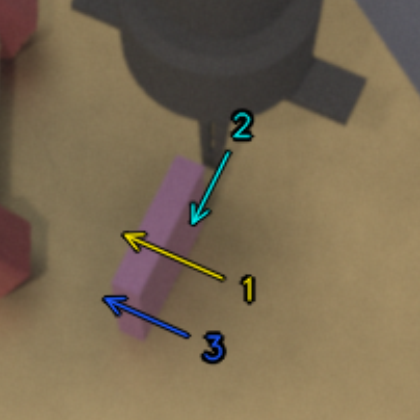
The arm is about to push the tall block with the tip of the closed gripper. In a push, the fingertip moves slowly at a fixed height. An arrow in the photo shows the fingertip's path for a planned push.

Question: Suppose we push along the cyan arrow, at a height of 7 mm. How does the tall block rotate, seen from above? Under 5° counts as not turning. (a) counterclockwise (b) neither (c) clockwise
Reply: b
